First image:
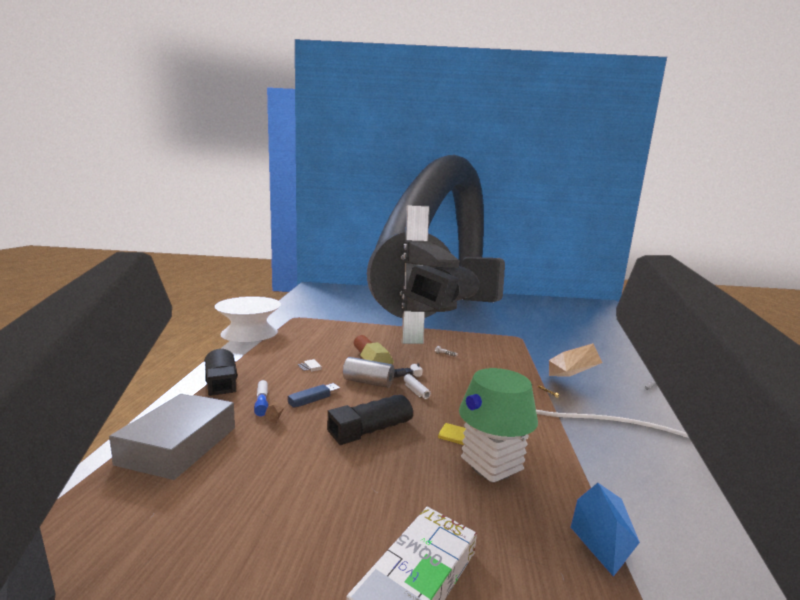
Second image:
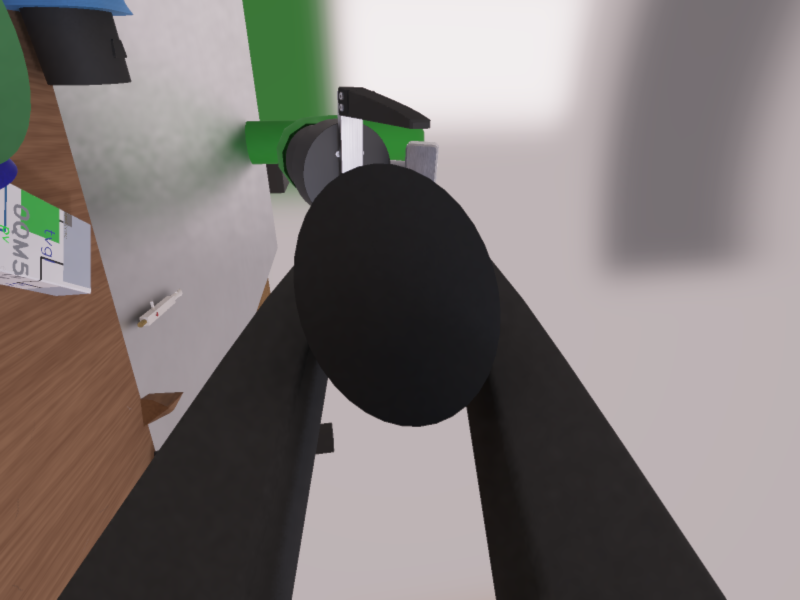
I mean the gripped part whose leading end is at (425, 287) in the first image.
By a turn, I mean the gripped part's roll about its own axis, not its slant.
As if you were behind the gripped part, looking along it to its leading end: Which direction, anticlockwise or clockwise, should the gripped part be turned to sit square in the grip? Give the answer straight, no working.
Clockwise
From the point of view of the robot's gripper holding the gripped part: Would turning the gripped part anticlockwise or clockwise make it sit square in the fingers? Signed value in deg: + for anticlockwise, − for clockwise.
-17
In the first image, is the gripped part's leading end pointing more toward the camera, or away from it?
Toward
